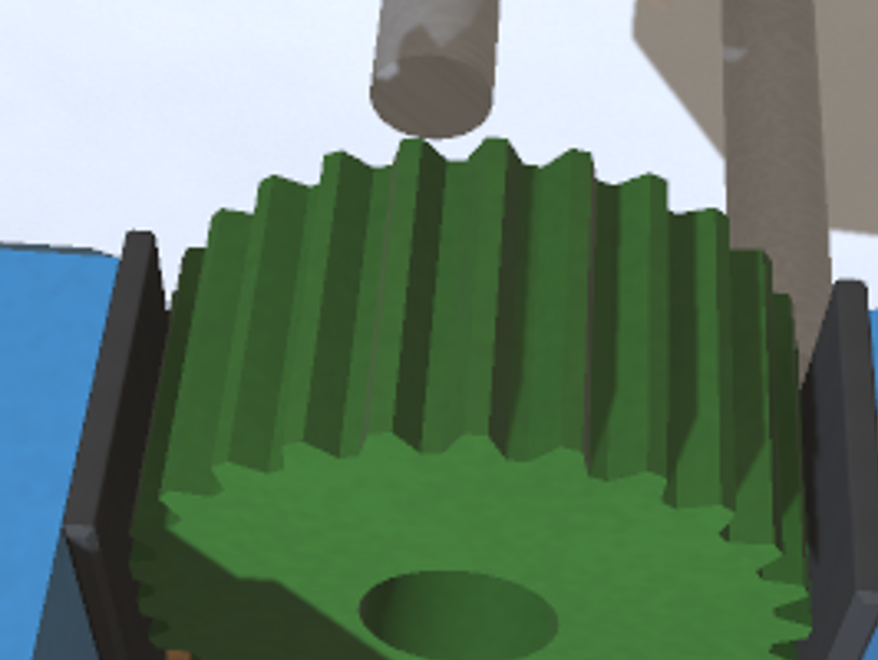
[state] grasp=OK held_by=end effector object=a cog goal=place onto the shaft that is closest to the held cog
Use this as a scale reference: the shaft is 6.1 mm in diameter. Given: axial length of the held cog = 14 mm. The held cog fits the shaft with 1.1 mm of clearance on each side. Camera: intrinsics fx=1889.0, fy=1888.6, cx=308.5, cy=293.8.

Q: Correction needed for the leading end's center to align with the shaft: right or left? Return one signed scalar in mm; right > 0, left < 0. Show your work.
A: Leading end at (478, 342), shaft at (431, 98)
Gap along the axis ≈ 13.8 mm
Pushed straight on, it lands at (494, 118)
Its miss has a component of 65.0 px right
Scale that way ≈ 20.15 px/mm
Offset = 65.0 / 20.15 = 3.2 mm
=> -3.2
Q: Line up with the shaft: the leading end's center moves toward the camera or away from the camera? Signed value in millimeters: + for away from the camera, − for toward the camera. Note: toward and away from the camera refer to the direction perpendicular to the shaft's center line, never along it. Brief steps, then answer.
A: Leading end at (478, 342), shaft at (431, 98)
Gap along the axis ≈ 13.8 mm
Pushed straight on, it lands at (494, 118)
Its miss has a component of 14.8 px away from the camera
Scale that way ≈ 13.62 px/mm
Offset = 14.8 / 13.62 = 1.1 mm
=> -1.1
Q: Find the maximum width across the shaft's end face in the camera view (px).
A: 123 px
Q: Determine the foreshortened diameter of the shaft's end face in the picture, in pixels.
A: 83 px
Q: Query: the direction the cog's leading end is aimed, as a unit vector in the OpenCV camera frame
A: [0.11, -0.80, 0.59]
